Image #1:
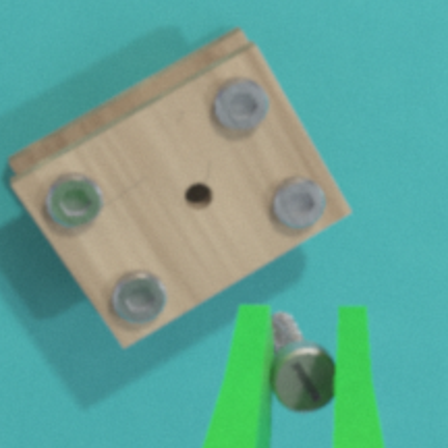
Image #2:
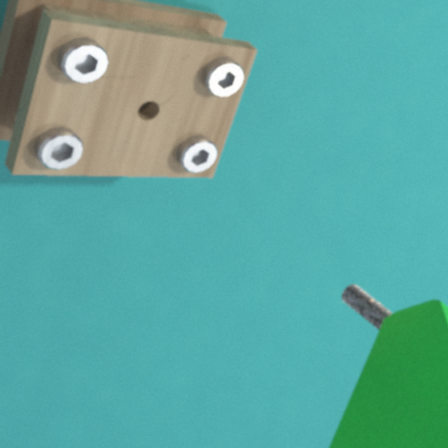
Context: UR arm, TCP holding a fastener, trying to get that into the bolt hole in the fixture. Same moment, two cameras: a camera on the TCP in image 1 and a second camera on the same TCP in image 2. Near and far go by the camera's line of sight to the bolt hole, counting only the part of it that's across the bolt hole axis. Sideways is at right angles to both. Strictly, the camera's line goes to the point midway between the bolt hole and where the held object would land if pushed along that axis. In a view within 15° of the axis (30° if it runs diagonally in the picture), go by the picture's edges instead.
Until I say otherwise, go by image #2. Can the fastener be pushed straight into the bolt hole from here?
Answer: Not yet. Tilt the fastener's rear end 6° left and 5° to the far side, pivoting on its tip. Shift the fastener 3.0 mm left and 0.5 mm to the far side. Then guide it straight in.
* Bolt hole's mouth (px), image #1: (198, 196)
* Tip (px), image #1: (279, 326)
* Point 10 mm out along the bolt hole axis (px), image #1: (210, 218)
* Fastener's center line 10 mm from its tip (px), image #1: (293, 355)
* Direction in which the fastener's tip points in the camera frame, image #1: [-0.27, -0.19, 0.94]
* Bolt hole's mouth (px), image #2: (148, 110)
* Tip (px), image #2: (349, 292)
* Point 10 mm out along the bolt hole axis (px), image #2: (177, 141)
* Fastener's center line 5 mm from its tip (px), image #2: (371, 310)
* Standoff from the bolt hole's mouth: 55.1 mm
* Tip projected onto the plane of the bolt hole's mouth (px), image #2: (161, 97)
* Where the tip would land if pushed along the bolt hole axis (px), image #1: (197, 174)
